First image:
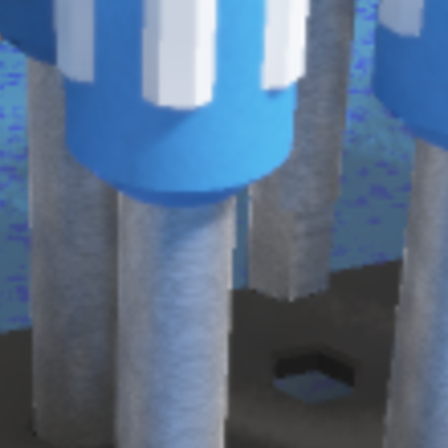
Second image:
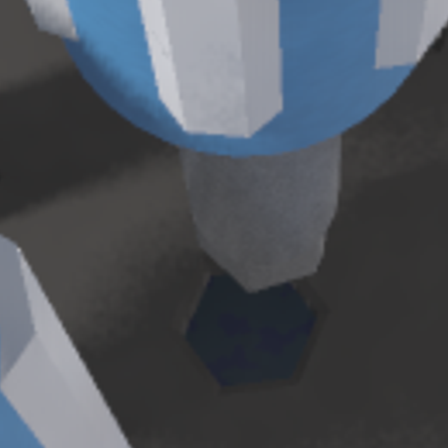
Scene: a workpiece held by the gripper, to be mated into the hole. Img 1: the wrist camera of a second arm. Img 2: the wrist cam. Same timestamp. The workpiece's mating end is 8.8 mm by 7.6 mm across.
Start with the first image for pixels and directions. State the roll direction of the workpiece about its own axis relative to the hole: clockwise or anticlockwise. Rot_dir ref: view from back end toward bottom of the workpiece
Anticlockwise

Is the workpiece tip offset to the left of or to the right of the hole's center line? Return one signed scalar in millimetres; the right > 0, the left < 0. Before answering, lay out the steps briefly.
Bottom at (285, 281), hole at (314, 372)
Gap along the axis ≈ 11.5 mm
Pushed straight in, it lands at (279, 378)
Its miss has a component of 34.8 px to the left
Scale that way ≈ 10.02 px/mm
Offset = 34.8 / 10.02 = 3.5 mm
Answer: -3.5

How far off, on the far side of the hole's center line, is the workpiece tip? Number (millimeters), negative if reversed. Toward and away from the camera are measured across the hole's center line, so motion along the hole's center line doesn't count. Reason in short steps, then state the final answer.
The first image: bottom at (285, 281), hole at (314, 372)
The second image: bottom at (266, 226), hole at (248, 320)
Let g be the gap along the axis, d the offset away from the first image's camera, and s the offset to the right in the first image
s ≈ -3.5 mm
In the first image it looks 8.4 mm out along the axis: 0.82 g + 0.57 d + 0.01 s = 8.4
In the second image it looks 5.4 mm out along the axis: 0.22 g - 0.86 d - 0.46 s = 5.4
Solving: g = 11.3 mm, d = -1.5 mm
Answer: -1.5

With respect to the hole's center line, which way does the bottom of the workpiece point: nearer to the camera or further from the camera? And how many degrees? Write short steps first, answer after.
Bottom at (285, 281)
10 mm back along its center line: (292, 189)
If it were straight, that would be at (291, 191)
The difference has a component of 2.6 px further from the camera
At about 5.26 px/mm, that's 2.6 / 5.26 = 0.5 mm
Its back end leans asin(0.5 / 10) = 3° that way, so its bottom points nearer to the camera
Answer: 3° nearer
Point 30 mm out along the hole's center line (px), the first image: (335, 104)
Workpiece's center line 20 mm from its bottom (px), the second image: (260, 150)
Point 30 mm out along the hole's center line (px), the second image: (223, 204)
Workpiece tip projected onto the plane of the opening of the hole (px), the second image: (273, 268)

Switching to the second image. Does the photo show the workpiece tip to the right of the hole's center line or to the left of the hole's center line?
Right

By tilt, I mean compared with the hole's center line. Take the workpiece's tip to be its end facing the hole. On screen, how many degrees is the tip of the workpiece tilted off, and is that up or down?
2°, up

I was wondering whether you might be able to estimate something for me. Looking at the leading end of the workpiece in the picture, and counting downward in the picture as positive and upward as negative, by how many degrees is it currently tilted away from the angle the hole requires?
-2°

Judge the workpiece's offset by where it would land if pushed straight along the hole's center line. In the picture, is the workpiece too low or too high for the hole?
It's too high in the picture.

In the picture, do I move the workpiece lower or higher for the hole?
Move it lower in the picture.
